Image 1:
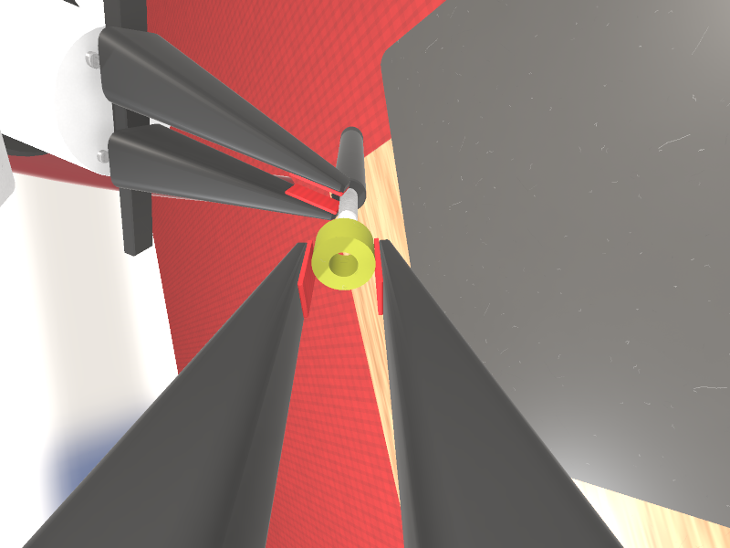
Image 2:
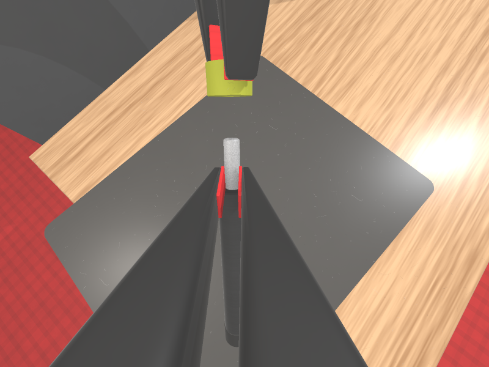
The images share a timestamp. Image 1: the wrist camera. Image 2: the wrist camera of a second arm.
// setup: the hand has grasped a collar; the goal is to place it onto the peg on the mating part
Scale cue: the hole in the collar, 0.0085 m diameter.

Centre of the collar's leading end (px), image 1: (344, 244)
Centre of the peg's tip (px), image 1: (347, 220)
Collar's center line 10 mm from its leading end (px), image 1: (343, 261)
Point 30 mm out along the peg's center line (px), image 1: (345, 266)
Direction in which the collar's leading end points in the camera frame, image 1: [-0.02, -0.58, 0.82]
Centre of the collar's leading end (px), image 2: (229, 96)
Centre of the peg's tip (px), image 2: (231, 138)
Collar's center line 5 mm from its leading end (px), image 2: (229, 82)
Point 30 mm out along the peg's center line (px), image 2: (229, 62)
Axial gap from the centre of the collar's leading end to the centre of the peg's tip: 17.5 mm
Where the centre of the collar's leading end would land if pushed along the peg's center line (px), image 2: (231, 139)
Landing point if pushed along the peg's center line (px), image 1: (346, 219)
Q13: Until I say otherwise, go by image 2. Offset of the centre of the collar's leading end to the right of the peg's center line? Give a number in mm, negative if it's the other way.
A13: -0.1
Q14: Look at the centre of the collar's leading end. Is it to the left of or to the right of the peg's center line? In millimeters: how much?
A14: Left, 0.1 mm
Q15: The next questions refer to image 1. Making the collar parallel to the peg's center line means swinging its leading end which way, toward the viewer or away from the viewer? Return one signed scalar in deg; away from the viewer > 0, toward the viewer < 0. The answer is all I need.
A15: 0
